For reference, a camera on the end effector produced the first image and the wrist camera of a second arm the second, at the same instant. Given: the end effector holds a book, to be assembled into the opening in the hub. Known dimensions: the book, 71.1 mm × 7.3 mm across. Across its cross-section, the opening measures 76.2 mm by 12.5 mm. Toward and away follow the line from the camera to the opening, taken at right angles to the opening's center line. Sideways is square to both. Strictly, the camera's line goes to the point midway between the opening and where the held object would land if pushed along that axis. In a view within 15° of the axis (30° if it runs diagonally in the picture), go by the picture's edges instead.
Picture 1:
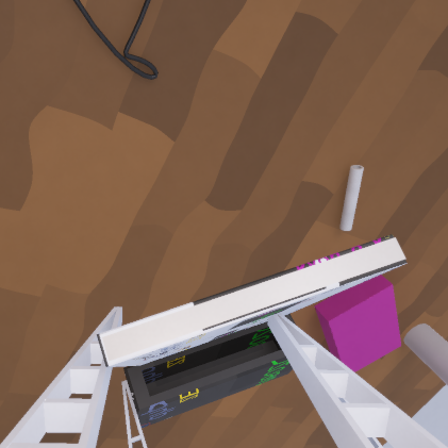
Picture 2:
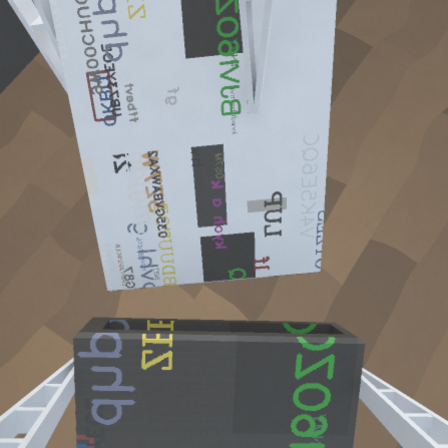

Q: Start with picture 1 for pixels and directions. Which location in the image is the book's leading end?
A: (212, 331)
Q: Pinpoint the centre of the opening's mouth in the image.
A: (221, 356)
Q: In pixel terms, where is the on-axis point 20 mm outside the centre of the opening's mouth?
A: (227, 342)
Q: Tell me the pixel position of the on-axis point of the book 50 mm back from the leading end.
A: (225, 320)
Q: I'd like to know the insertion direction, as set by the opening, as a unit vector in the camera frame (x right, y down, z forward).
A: [-0.01, 0.51, 0.86]
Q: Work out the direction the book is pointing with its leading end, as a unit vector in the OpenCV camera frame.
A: [0.02, 0.25, 0.97]
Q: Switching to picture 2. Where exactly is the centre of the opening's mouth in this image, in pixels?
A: (222, 326)
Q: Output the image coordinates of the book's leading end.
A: (212, 278)
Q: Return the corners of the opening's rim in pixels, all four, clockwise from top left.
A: (109, 319), (330, 324), (345, 334), (102, 329)
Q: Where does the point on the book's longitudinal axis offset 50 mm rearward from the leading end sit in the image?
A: (201, 117)
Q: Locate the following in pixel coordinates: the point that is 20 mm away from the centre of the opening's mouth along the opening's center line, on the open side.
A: (225, 265)
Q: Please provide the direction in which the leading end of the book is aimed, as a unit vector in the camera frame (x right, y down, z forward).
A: [0.09, 0.90, 0.44]
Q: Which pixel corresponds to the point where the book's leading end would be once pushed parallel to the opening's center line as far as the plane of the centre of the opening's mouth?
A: (210, 320)
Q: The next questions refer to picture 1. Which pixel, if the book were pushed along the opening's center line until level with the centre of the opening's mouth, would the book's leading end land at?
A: (208, 342)
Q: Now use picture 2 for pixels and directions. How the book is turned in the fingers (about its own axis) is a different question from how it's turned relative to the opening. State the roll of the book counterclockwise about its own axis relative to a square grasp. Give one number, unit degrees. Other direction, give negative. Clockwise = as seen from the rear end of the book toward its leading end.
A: +19.6
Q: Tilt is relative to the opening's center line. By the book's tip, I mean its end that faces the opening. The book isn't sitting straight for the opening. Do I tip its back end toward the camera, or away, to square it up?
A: Away
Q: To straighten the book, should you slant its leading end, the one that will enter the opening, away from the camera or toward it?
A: toward
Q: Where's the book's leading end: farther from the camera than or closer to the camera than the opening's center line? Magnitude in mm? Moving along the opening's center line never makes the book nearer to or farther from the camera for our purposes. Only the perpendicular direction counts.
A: Farther, 8.0 mm
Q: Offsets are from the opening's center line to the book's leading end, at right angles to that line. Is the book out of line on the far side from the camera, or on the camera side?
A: On the far side from the camera, 8.0 mm.
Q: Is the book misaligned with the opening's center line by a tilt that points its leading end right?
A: Yes
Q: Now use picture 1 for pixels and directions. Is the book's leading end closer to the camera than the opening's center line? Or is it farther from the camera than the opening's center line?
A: Farther
